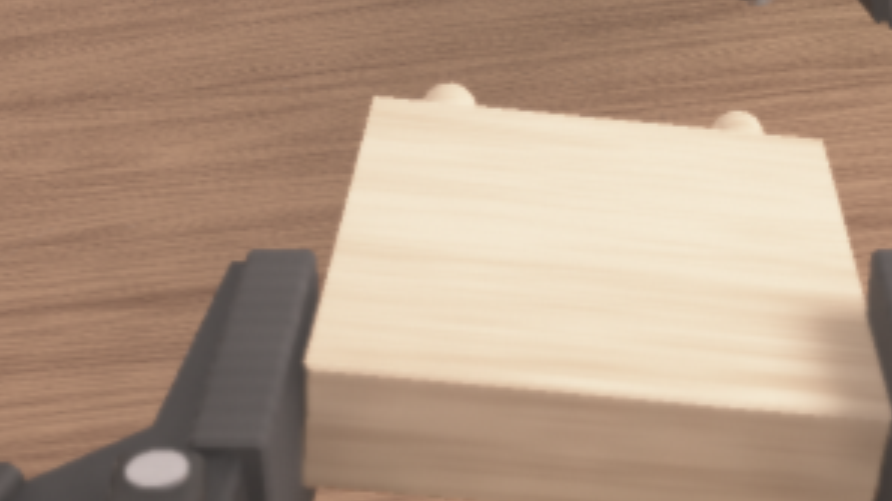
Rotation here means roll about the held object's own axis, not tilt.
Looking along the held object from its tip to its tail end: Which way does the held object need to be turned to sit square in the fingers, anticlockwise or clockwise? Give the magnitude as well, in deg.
Clockwise, 5.9°
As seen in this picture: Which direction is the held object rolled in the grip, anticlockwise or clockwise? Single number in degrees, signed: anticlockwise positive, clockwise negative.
-5.9
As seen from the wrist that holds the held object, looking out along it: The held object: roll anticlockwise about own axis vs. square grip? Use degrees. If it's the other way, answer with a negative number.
-5.9
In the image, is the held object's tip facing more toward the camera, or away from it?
Away
